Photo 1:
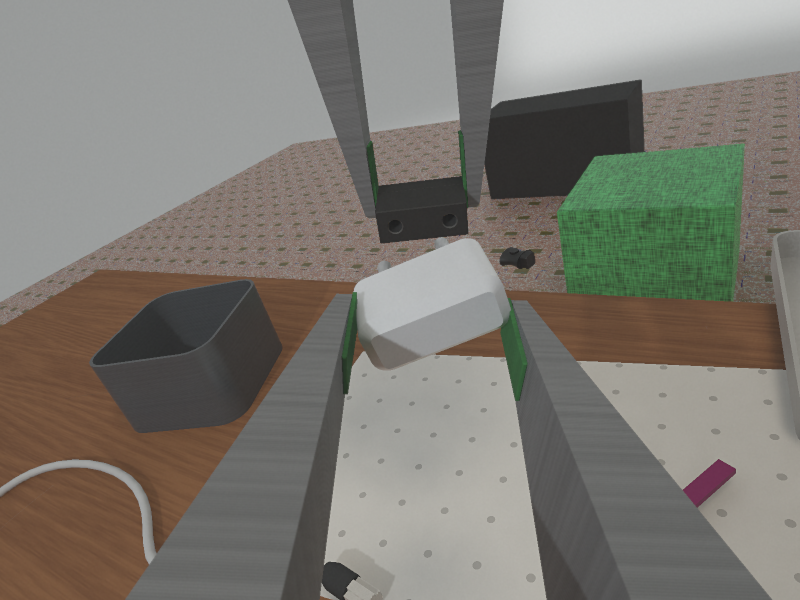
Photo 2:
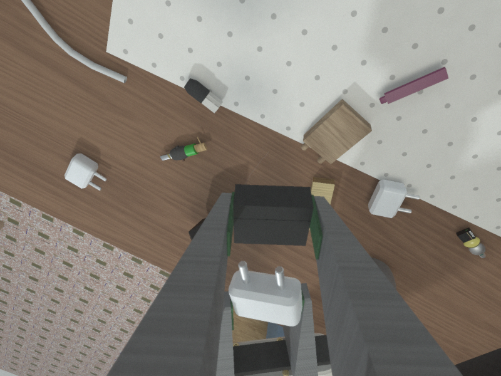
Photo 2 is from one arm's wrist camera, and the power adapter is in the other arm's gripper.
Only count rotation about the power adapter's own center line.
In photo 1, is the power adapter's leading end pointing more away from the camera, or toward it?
Away
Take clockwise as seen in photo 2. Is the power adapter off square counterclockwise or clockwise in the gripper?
Clockwise
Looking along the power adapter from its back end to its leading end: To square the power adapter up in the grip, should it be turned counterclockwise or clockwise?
Clockwise
